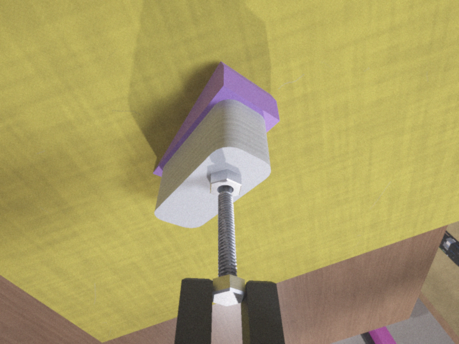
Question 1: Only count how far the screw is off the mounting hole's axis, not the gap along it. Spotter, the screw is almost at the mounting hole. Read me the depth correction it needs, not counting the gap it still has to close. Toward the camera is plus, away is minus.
-2.5 mm
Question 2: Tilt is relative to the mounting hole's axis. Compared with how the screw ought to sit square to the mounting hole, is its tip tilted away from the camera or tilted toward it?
Away from the camera
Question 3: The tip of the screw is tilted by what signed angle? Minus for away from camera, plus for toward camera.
-11°
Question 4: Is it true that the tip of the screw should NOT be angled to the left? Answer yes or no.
yes
